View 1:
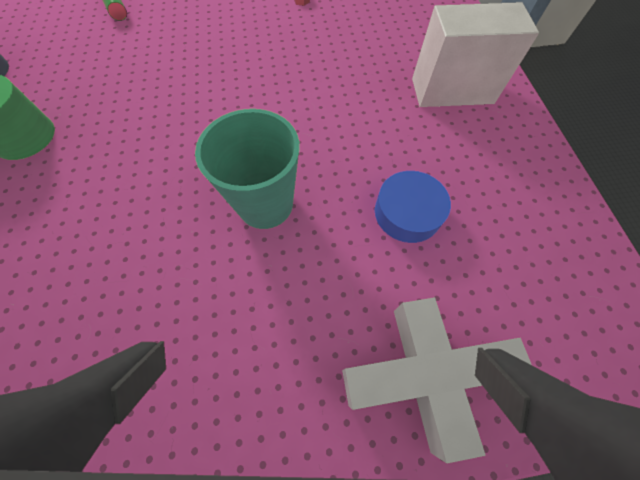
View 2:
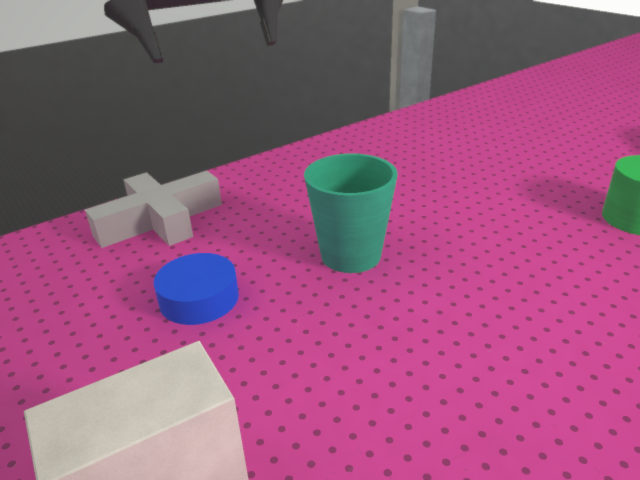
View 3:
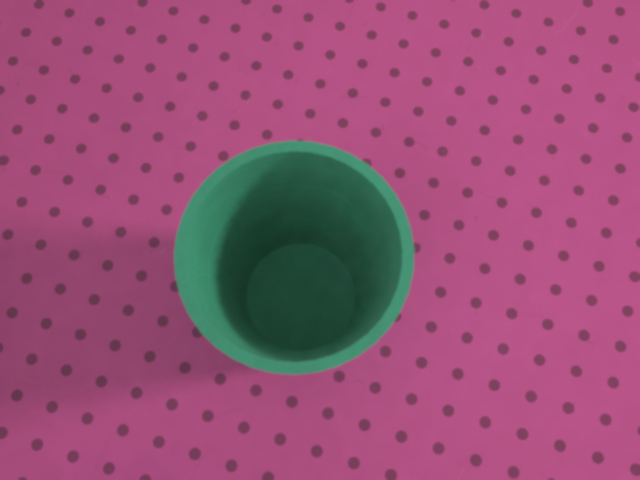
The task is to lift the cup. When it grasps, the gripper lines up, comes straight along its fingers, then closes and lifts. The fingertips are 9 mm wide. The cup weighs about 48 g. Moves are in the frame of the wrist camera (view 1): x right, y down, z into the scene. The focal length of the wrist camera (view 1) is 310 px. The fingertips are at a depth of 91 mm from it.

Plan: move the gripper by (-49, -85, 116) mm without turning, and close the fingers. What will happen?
It's held firmly, and lifts cleanly.

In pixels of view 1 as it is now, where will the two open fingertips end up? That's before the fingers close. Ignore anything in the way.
(179, 164) and (314, 166)

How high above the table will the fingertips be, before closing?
70 mm
